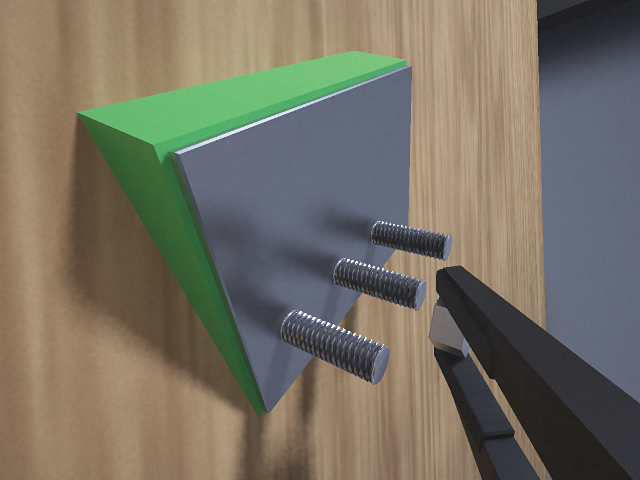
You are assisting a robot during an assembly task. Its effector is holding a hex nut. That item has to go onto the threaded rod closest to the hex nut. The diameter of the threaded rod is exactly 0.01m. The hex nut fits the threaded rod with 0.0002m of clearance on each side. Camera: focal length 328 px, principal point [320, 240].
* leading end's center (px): [440, 316]
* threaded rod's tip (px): [421, 295]
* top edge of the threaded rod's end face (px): [425, 280]
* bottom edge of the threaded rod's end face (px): [417, 311]
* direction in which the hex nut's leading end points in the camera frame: [-0.79, -0.17, 0.59]
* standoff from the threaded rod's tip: 7.1 mm
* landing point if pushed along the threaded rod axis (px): [415, 308]
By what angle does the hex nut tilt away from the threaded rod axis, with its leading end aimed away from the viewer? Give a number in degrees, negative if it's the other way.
4
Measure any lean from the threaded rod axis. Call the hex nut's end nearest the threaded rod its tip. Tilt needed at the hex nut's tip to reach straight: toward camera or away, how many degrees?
Toward, 4°
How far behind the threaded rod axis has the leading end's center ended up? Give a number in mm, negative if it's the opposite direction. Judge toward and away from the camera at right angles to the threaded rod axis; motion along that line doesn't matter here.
-3.5
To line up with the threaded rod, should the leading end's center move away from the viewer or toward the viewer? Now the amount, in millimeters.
away, 3.5 mm
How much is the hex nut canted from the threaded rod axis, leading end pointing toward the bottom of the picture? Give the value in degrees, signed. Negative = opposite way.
1
